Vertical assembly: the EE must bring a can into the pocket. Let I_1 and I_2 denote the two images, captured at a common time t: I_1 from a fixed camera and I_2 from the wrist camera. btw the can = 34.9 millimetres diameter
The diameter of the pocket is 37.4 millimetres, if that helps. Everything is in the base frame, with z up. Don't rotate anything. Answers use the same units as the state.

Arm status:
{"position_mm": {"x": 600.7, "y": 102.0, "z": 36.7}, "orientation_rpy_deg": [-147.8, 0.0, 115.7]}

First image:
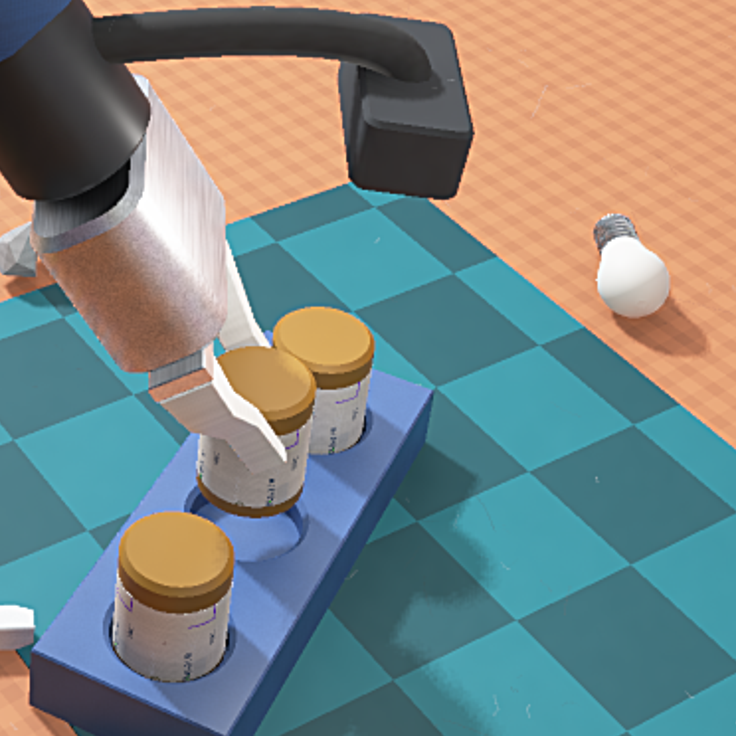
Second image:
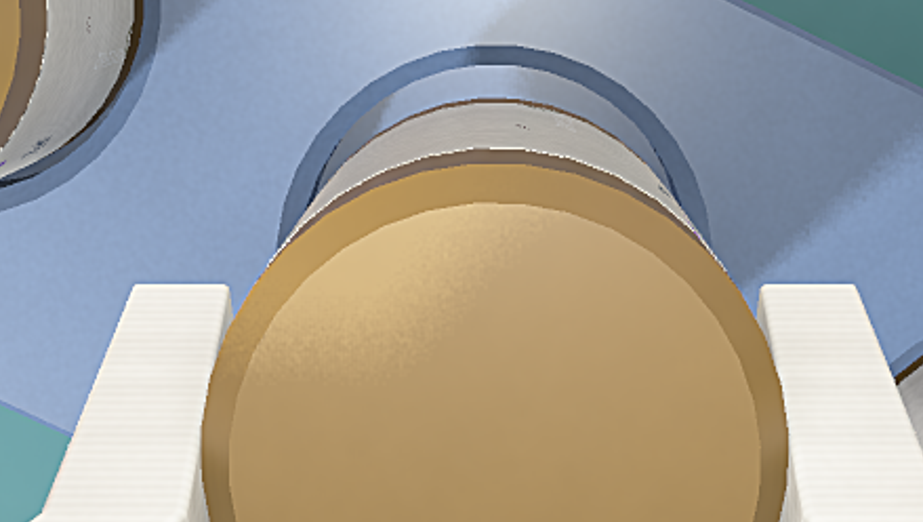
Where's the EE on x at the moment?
600.7 mm
